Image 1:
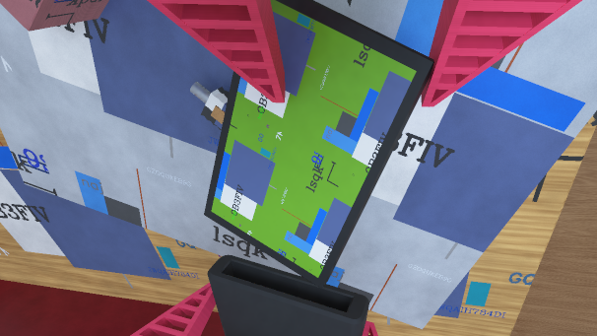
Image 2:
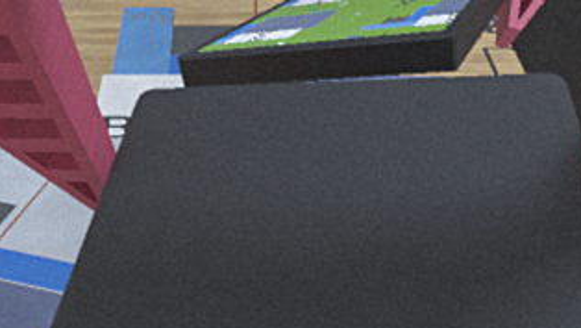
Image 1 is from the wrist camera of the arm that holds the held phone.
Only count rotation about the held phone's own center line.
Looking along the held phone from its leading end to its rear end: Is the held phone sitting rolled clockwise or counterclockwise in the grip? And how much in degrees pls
22° counterclockwise
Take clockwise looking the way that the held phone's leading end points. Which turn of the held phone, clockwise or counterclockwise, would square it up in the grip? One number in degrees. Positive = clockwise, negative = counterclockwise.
-22
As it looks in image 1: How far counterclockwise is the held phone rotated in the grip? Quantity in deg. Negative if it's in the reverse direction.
-22
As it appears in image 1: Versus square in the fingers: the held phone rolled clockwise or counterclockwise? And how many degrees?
22° clockwise
